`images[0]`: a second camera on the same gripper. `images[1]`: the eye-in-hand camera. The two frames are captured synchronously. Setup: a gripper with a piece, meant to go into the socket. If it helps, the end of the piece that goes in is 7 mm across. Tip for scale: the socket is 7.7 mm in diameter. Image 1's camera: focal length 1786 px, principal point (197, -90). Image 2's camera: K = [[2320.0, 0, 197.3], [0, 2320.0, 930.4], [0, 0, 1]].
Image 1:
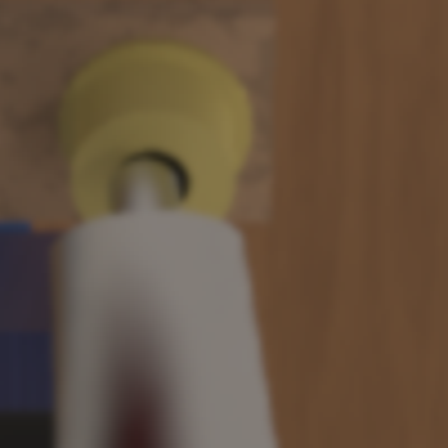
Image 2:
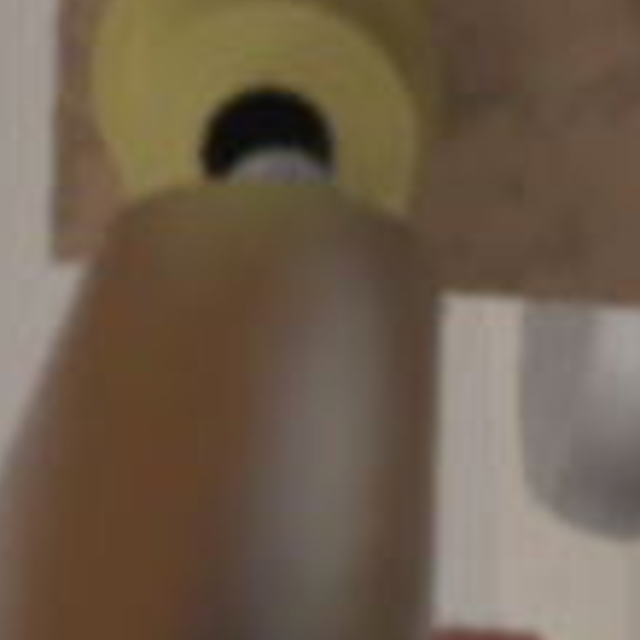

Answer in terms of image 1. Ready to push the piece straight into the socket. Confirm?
No. Swing the piece's back end 5° to the left and 5° toward the viewer, pivoting on its tip. Move the piece 1.0 mm to the right and 1.8 mm away from the viewer. Then guide it straight in.
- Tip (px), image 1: (142, 186)
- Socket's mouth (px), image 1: (152, 182)
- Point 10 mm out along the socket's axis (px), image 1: (150, 238)
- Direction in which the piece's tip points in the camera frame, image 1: [-0.08, -0.49, 0.87]
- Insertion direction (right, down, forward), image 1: [0.00, -0.40, 0.92]
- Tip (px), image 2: (280, 214)
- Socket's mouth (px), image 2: (267, 154)
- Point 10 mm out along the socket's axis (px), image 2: (267, 226)
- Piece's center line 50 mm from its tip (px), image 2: (192, 614)
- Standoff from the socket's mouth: 3.7 mm
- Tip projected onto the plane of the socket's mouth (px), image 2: (280, 187)
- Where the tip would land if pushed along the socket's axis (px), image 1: (143, 166)

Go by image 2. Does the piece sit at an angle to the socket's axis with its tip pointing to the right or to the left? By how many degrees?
Right, 4°
